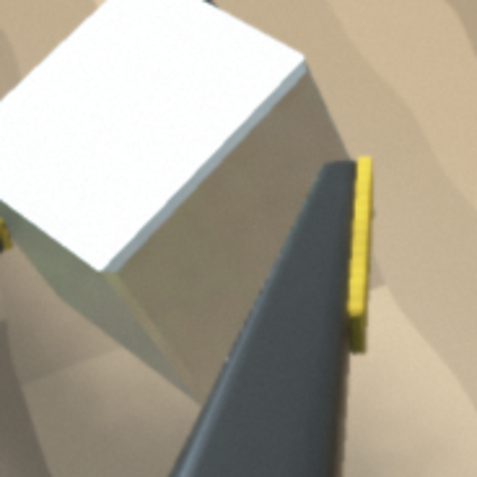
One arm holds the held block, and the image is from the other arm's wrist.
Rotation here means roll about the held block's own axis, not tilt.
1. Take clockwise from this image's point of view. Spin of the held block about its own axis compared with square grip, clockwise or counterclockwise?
counterclockwise
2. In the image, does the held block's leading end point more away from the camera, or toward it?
toward
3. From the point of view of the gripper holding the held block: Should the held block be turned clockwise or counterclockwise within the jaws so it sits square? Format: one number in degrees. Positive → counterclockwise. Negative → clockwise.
12.1
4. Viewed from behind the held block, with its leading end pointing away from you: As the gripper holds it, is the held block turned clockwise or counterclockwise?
clockwise
